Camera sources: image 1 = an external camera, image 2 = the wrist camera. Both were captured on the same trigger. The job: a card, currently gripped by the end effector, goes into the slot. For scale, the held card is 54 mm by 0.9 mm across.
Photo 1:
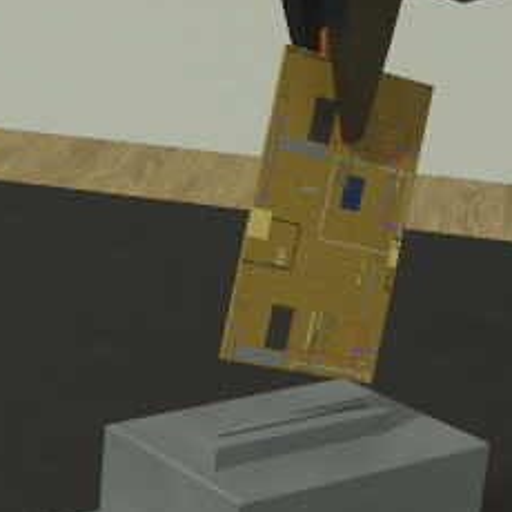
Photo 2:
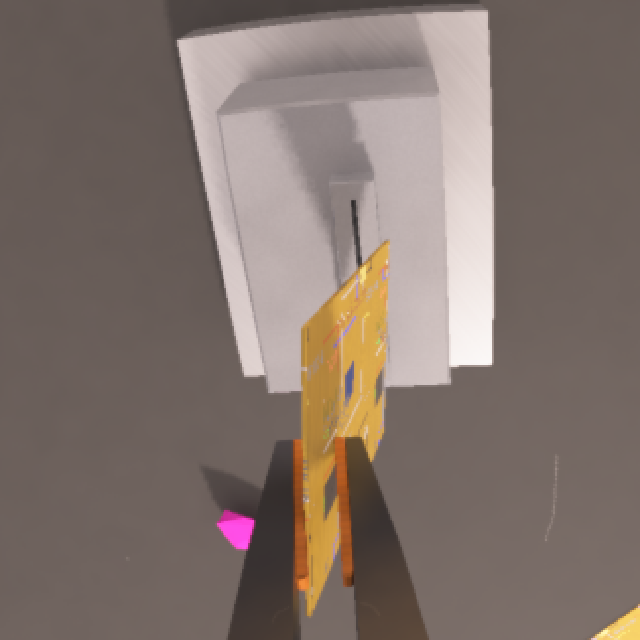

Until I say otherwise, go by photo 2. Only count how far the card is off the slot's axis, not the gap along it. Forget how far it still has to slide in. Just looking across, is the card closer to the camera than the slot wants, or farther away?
farther away

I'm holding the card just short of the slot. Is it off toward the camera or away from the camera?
It's off away from the camera.

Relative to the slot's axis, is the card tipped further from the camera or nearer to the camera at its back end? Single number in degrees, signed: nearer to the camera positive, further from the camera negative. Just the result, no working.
14

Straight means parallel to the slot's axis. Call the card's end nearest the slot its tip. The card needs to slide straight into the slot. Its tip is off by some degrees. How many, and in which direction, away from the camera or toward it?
14 degrees, away from the camera.

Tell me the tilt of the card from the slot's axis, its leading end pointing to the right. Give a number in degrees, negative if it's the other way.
9

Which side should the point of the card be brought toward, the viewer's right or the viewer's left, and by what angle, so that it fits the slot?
The viewer's left, 9°

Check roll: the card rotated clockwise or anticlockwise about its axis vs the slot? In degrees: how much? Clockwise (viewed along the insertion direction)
Clockwise, 4°

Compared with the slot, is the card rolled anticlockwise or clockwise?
Clockwise
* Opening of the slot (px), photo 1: [292, 421]
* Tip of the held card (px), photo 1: [297, 371]
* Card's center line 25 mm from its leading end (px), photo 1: [315, 283]
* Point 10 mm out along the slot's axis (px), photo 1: [295, 387]
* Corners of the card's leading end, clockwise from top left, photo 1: [223, 359], [365, 383], [367, 383], [225, 360]
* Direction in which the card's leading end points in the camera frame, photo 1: [-0.20, 0.98, 0.02]
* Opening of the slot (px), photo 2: [362, 289]
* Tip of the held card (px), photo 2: [385, 339]
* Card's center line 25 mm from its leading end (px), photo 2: [369, 368]
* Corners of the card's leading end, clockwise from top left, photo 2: [386, 244], [389, 244], [383, 427], [380, 426]
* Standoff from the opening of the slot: 17.9 mm
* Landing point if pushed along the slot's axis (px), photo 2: [386, 306]
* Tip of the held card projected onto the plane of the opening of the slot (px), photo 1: [291, 432]

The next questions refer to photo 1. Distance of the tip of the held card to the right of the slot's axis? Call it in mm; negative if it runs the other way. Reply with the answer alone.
0.0
